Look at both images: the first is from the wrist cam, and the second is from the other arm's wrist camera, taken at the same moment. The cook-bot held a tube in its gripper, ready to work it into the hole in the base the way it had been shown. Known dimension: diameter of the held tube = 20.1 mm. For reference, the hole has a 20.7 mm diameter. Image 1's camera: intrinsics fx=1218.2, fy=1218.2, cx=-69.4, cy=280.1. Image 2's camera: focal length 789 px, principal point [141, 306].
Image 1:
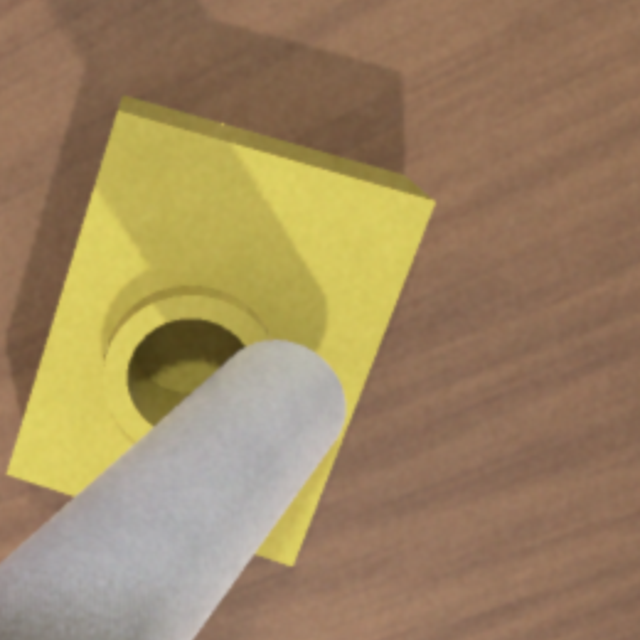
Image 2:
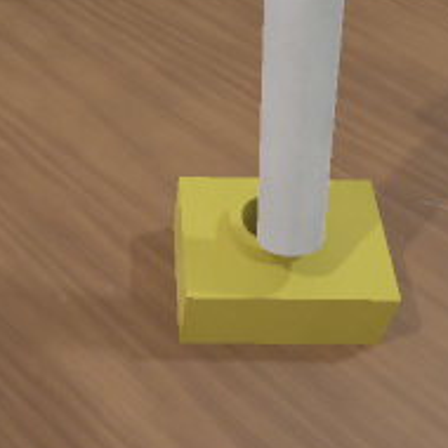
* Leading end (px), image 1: [280, 401]
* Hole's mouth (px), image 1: [190, 379]
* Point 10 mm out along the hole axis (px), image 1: [192, 399]
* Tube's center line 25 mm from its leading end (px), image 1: [231, 455]
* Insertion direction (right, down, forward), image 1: [0.18, -0.24, 0.95]
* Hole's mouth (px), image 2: [273, 218]
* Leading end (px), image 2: [290, 239]
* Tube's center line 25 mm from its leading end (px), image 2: [294, 163]
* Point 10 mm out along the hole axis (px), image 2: [279, 196]
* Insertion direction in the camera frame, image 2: [-0.04, 0.58, 0.81]
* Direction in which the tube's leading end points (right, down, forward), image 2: [0.06, 0.82, 0.57]
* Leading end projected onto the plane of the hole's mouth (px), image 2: [286, 250]
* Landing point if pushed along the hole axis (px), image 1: [277, 389]
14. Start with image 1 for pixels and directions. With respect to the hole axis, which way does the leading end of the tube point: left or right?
Right
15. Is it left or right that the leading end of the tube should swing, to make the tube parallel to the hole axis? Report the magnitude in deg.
20° left
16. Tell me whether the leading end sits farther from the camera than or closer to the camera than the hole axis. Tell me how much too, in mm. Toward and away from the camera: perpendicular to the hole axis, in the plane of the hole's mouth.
3.9 mm farther
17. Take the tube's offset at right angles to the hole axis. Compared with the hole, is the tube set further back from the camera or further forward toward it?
Further back
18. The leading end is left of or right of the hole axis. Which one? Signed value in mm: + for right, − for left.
13.2
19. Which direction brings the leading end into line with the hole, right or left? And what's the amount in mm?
13.2 mm left
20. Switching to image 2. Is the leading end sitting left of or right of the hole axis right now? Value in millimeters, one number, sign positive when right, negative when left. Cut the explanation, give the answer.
6.7
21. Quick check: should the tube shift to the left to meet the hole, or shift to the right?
It should shift to the left.
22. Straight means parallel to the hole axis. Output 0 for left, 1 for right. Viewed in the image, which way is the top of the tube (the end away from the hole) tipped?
0
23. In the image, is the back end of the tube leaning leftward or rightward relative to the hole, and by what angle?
Leftward, 11°
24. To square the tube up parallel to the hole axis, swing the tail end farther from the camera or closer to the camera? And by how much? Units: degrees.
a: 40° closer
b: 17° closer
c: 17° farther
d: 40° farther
b
